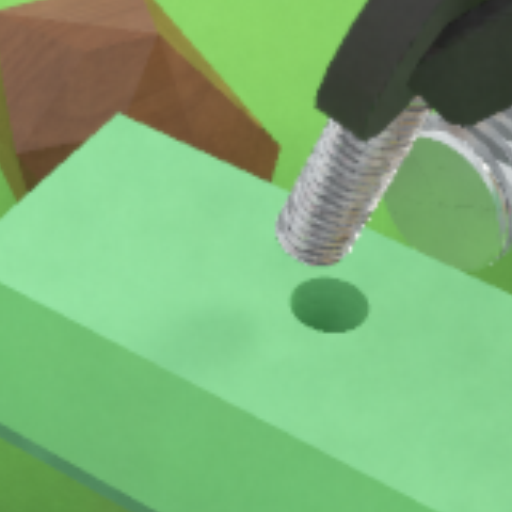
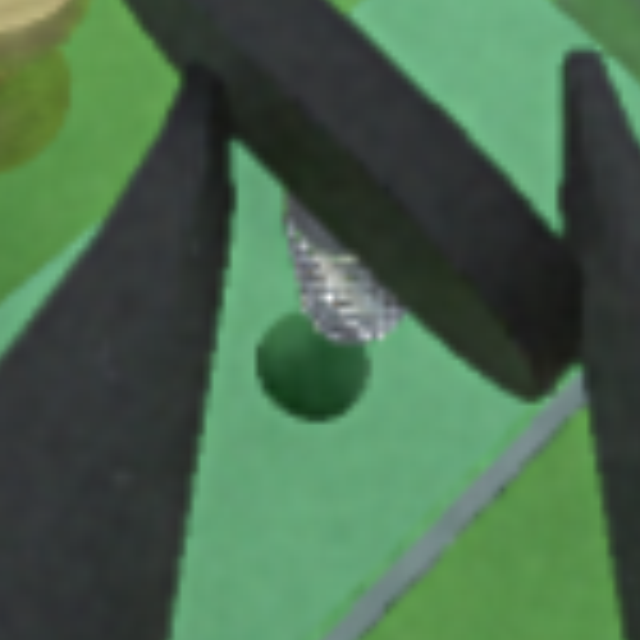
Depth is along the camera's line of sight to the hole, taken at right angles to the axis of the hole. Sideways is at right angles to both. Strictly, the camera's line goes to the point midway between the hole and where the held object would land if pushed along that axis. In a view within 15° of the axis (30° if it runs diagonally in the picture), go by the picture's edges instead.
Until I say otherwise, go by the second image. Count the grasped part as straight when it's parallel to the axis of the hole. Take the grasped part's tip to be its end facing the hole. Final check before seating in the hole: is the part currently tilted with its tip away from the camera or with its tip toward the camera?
It is tilted with its tip 13° away from the camera.
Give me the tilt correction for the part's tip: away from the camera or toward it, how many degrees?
Toward the camera, 13°
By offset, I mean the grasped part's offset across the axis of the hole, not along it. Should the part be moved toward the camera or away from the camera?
toward the camera
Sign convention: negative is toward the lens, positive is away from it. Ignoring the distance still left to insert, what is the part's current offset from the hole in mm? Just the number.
4
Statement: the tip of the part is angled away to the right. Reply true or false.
true
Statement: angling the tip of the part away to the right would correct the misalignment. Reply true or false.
false
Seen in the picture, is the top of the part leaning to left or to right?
left
